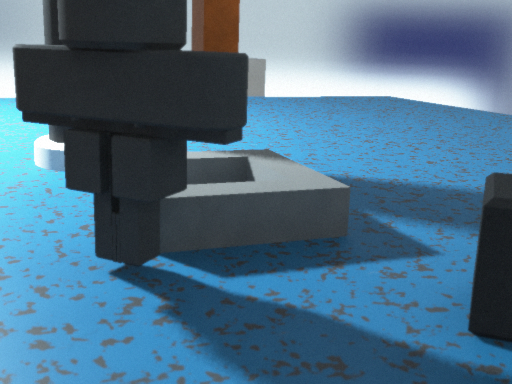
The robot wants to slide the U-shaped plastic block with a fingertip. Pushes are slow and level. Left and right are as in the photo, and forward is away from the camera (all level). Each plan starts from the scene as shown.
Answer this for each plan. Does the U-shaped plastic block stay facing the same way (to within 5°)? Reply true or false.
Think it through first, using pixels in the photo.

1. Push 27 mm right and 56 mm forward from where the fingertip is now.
Center of mass: (237, 190)
Path: (128, 257) to (196, 224)
The line of the push goes through the center of mass.
That leaves almost no lever to turn it.
Answer: true

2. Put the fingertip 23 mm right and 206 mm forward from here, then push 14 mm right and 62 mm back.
Center of mass: (237, 190)
Path: (209, 169) to (223, 188)
Looking along the push, its line passes 1 mm right of the center of mass.
That leaves almost no lever to turn it.
Answer: true

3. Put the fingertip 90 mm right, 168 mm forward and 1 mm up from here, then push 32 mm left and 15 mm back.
Center of mass: (237, 190)
Path: (295, 181) to (252, 184)
Looking along the push, its line passes 42 mm right of the center of mass.
Pushing on the right turns it counterclockwise.
Answer: false
